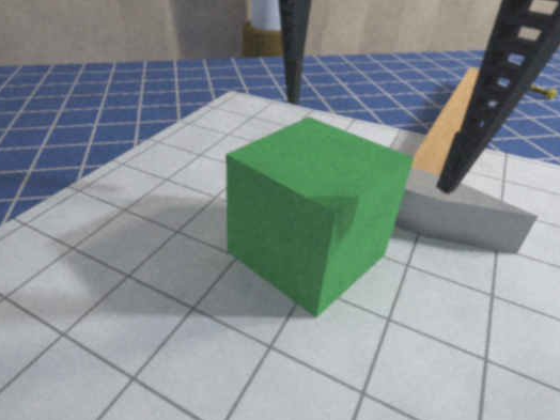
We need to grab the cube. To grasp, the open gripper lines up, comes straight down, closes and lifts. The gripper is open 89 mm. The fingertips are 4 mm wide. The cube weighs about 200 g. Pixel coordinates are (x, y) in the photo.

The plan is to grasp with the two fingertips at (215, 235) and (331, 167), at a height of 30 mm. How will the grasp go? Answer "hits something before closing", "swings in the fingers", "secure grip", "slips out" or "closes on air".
secure grip
